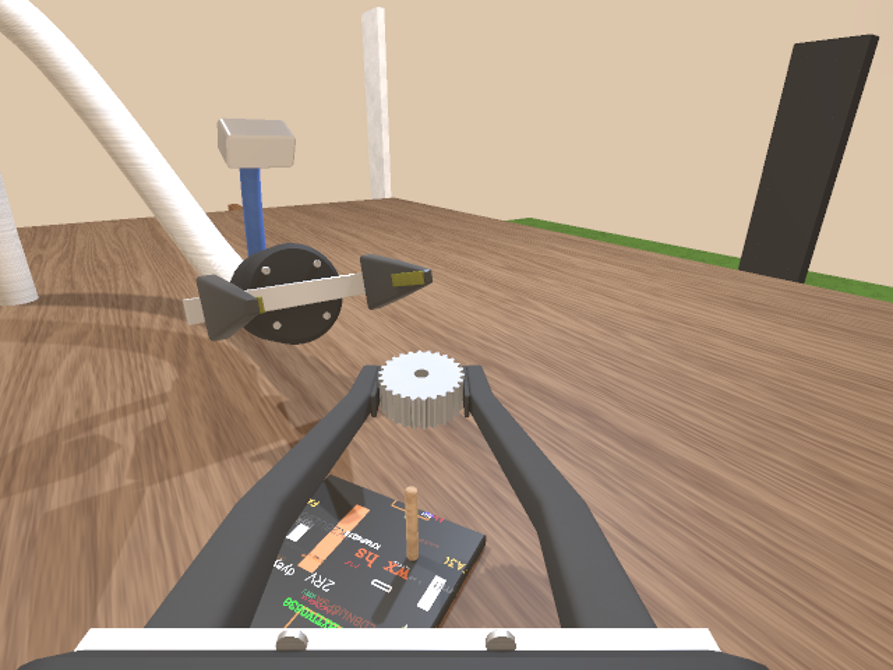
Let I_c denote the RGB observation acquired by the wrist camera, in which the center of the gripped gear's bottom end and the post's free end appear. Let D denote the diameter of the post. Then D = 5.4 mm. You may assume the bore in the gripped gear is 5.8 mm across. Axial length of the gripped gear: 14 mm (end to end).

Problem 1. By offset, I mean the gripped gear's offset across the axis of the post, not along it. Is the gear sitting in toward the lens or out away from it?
out
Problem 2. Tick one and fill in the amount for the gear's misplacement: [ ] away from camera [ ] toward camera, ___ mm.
Away from camera, 5.5 mm
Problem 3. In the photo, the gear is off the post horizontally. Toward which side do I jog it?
The left side
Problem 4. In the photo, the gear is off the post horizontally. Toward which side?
The right side
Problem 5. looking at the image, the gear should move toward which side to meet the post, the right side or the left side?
the left side
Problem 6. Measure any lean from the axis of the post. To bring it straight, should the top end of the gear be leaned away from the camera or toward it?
Lean it 7 degrees away from the camera.
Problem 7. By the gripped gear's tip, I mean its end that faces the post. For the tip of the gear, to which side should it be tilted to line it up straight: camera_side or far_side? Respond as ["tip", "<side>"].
["tip", "camera_side"]
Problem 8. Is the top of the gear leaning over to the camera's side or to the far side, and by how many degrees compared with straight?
To the camera's side, 7 degrees.
